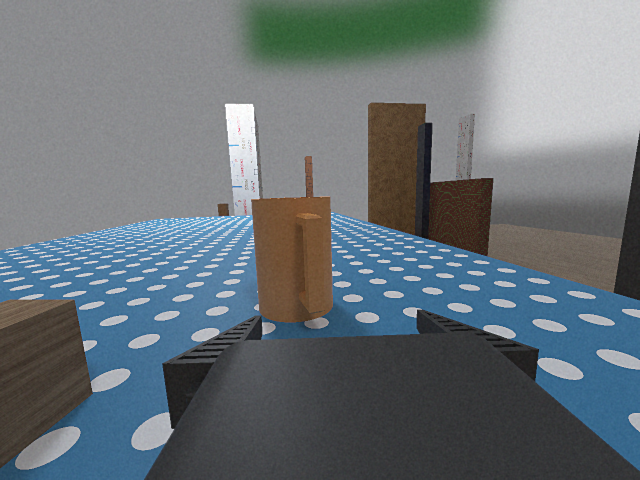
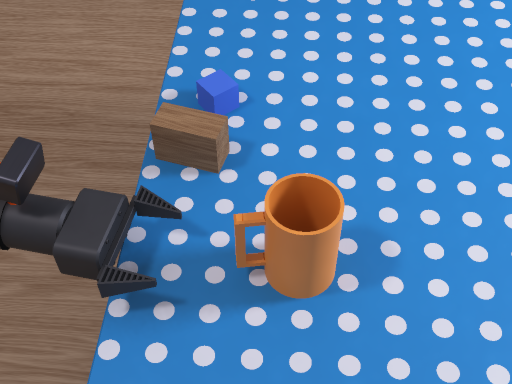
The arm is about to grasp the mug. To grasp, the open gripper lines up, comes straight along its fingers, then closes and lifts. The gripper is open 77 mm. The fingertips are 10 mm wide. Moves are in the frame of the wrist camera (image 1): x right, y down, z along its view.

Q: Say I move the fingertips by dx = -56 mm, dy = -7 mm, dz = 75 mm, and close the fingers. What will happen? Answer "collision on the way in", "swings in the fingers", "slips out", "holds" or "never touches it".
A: collision on the way in

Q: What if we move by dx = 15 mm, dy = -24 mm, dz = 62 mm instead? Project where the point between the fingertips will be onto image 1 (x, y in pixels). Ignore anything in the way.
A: [354, 263]

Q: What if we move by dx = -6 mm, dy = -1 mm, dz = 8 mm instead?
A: [326, 314]

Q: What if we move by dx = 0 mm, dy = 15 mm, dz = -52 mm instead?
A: [352, 422]

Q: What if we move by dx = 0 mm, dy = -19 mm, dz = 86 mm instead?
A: [331, 265]
